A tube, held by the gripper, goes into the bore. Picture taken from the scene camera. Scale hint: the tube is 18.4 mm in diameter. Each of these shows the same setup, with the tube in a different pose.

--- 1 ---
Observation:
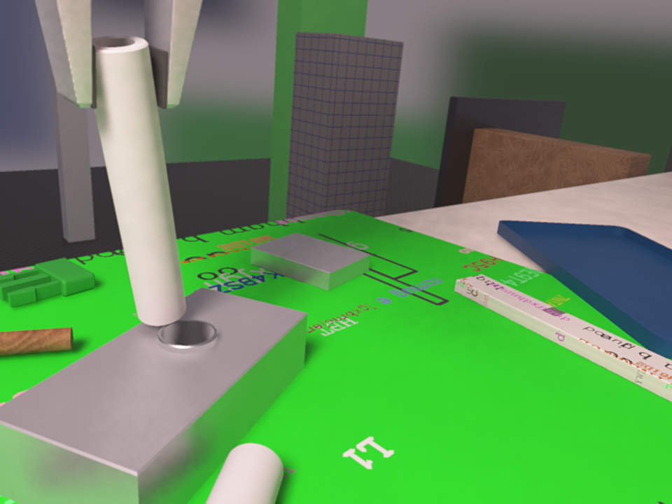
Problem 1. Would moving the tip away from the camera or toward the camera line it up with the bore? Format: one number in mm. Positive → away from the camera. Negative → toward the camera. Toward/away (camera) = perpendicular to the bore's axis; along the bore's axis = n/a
-15.0
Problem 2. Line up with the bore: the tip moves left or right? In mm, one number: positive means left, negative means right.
-9.4
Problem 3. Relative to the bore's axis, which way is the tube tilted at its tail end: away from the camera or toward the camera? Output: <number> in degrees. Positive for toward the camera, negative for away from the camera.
13.4
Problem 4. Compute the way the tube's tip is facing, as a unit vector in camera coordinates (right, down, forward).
[-0.04, 0.83, 0.56]

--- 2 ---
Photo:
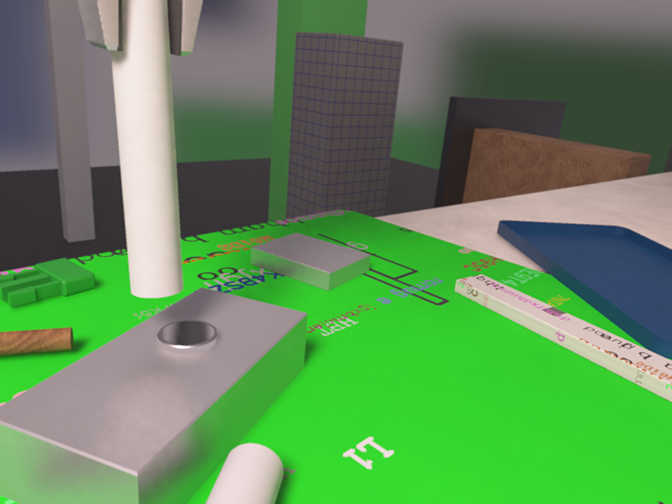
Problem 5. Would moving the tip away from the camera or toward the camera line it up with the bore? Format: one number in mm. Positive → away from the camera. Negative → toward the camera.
-5.4
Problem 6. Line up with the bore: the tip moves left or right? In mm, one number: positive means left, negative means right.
-10.6
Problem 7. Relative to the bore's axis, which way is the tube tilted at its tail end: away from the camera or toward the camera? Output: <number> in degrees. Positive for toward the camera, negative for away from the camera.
-4.9
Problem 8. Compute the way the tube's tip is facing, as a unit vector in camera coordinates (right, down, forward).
[-0.02, 0.96, 0.27]

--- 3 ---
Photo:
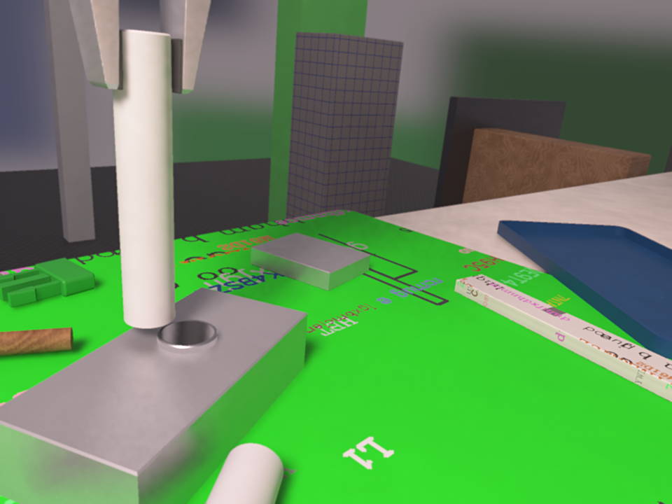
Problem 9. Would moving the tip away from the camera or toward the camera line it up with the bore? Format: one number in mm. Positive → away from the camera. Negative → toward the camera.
-8.2
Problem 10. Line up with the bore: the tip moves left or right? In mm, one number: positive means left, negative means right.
-13.6
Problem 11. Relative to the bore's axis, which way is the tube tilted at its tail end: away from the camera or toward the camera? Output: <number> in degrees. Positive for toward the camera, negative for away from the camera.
0.0
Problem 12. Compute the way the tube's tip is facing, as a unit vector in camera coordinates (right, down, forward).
[-0.08, 0.94, 0.33]
